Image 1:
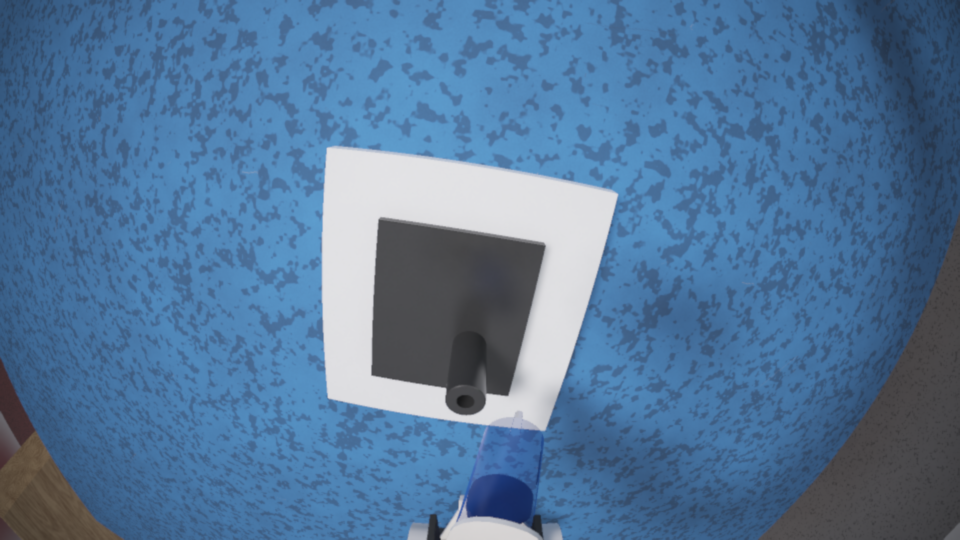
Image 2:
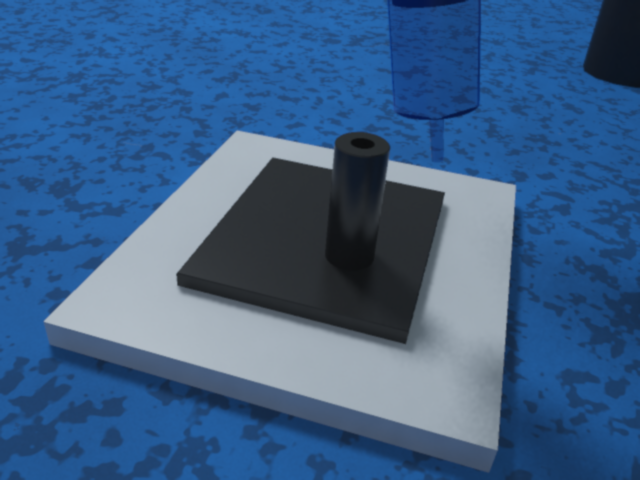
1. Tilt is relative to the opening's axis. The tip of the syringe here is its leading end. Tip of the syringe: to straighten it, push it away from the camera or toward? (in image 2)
Away
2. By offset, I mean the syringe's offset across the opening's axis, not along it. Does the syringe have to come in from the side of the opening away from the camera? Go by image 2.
No
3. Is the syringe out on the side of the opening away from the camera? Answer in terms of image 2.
No
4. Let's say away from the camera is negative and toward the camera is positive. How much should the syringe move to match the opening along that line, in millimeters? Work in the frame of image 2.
-5.1 mm
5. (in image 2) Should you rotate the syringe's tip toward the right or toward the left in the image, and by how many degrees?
Toward the left, 11°
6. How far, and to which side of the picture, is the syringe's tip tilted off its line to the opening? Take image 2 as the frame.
11° to the right
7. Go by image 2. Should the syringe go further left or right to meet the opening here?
left
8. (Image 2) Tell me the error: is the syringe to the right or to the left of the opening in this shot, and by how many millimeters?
To the right, 21.7 millimeters
